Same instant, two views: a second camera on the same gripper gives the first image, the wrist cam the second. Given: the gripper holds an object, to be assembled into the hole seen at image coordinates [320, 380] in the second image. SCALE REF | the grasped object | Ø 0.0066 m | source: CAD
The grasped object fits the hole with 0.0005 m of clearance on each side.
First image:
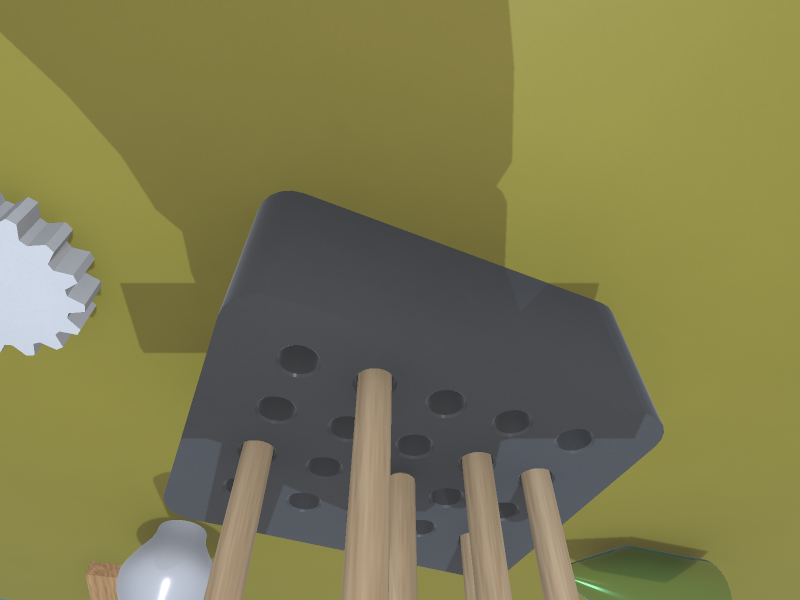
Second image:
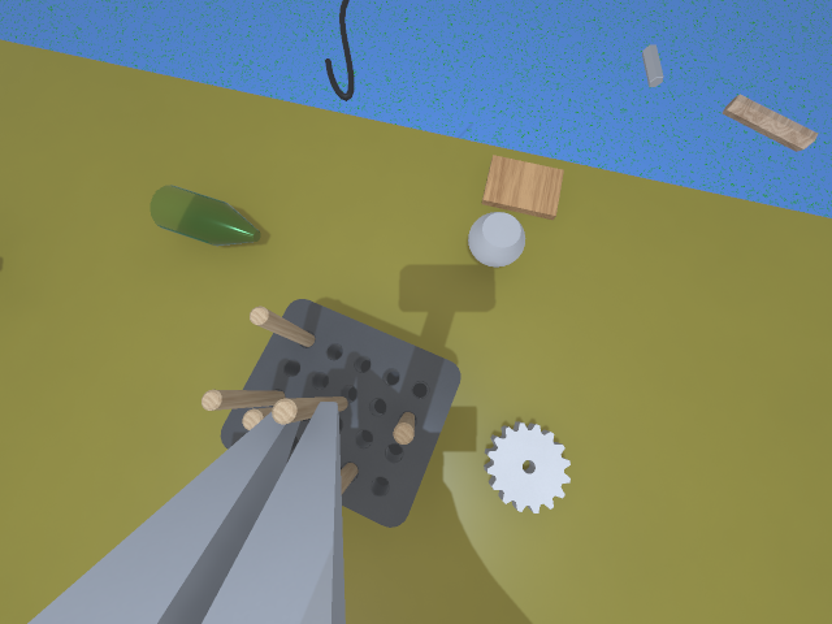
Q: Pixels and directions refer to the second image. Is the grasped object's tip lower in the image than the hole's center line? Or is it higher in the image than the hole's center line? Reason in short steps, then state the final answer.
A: Tip at x=341, y=403, hole at x=320, y=380
Gap along the axis ≈ 1.5 mm
Pushed straight in, it lands at x=341, y=403
Its miss has a component of 22.7 px down in the image
Scale that way ≈ 2.15 px/mm
Offset = 22.7 / 2.15 = 10.6 mm
Answer: lower
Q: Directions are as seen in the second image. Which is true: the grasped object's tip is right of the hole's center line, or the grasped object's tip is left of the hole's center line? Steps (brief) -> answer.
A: Tip at x=341, y=403, hole at x=320, y=380
Gap along the axis ≈ 1.5 mm
Pushed straight in, it lands at x=341, y=403
Its miss has a component of 23.0 px right
Scale that way ≈ 2.09 px/mm
Offset = 23.0 / 2.09 = 11.0 mm
Answer: right
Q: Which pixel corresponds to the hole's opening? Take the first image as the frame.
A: x=446, y=498
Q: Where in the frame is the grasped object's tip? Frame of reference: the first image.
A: x=400, y=478
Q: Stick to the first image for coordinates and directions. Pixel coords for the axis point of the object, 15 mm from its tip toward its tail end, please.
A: x=400, y=543
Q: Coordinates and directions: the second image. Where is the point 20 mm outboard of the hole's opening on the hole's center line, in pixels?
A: x=306, y=379
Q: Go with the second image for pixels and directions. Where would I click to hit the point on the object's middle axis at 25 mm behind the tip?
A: x=327, y=405
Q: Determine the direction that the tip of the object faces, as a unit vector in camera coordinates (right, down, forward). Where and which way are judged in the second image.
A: [0.00, 0.24, 0.97]
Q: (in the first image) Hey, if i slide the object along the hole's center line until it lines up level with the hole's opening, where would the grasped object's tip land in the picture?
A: x=400, y=472
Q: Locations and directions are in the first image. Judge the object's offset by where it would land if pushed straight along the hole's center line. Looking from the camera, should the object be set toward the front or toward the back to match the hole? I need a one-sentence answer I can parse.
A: It should be set toward the back.
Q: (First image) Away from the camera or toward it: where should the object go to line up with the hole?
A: Away from it
